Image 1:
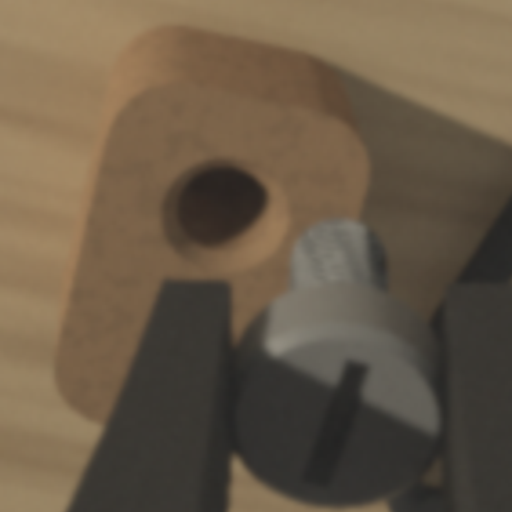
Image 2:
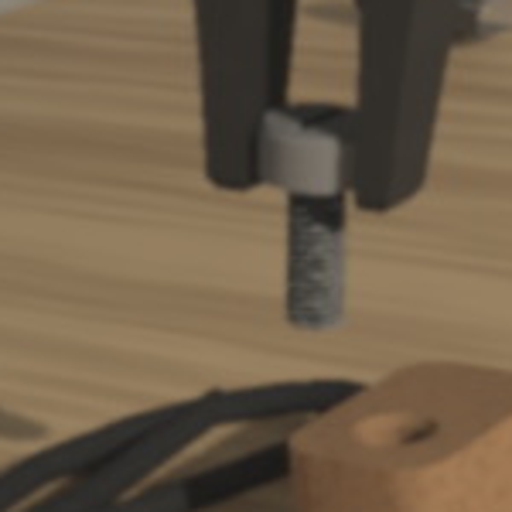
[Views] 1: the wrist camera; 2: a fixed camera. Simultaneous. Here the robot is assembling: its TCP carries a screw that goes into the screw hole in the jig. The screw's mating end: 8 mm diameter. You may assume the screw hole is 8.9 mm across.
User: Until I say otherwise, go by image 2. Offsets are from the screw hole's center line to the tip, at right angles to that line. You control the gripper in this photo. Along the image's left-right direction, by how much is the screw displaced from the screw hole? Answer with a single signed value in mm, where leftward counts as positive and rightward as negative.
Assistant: +9.4 mm
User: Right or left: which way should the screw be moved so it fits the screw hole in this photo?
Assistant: right
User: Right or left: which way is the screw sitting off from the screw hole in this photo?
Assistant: left
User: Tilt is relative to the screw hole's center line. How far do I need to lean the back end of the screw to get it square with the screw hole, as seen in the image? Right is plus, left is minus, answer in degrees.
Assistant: -6°
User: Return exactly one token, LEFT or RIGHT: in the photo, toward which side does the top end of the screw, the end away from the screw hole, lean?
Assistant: RIGHT
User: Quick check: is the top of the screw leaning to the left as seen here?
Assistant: No.
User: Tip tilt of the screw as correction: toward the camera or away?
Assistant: As correction, the tip should be tilted 4° toward the camera.
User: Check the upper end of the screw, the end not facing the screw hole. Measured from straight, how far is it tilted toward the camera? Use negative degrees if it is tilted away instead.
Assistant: 4°
